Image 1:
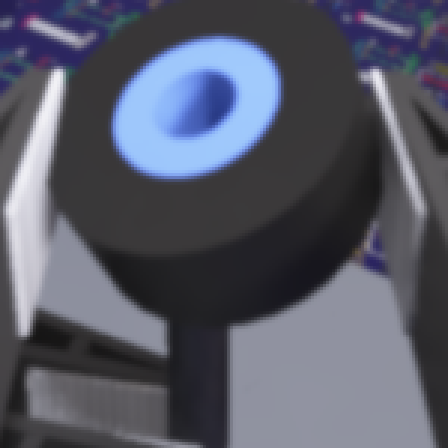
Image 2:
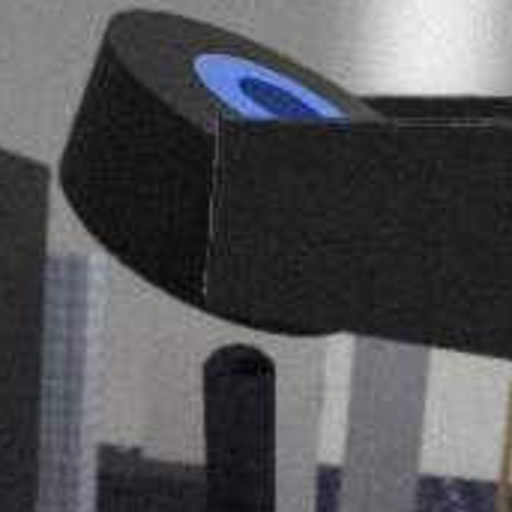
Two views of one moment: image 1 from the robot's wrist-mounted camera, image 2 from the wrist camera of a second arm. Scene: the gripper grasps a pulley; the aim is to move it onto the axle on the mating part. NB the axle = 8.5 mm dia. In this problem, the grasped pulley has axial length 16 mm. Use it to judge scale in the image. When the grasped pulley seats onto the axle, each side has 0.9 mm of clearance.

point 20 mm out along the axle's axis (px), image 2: [234, 171]
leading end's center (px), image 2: [219, 232]

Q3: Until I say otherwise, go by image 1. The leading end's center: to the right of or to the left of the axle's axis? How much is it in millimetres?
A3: 4.9 mm right

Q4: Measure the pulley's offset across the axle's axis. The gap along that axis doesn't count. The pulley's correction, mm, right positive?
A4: -4.9 mm

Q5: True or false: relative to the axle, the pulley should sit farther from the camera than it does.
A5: False

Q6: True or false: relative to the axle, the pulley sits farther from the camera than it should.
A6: True
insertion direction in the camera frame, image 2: [0.02, 0.93, 0.37]

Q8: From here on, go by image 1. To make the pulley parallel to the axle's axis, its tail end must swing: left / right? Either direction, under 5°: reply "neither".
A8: right

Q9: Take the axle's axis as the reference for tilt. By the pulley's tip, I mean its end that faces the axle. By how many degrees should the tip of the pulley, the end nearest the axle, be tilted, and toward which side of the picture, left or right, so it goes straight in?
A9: 18° to the left
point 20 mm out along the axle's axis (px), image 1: [197, 134]
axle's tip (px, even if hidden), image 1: [198, 274]
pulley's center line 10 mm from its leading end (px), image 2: [256, 155]
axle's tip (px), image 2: [238, 350]
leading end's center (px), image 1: [236, 183]
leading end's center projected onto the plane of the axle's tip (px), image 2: [222, 338]

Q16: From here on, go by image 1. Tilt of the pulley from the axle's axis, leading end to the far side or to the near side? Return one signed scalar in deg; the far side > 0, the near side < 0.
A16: 24
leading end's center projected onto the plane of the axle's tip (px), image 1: [235, 269]
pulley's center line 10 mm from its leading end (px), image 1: [211, 135]
